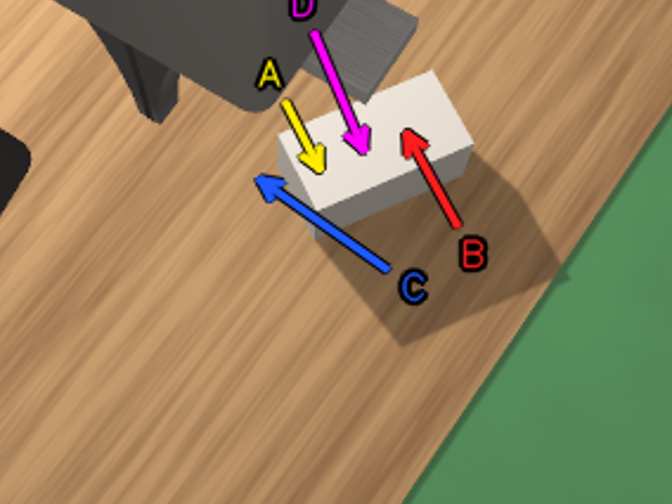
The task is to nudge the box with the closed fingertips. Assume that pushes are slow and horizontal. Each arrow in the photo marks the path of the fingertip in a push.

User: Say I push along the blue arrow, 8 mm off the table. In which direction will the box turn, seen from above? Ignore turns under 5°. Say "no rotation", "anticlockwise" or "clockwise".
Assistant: clockwise
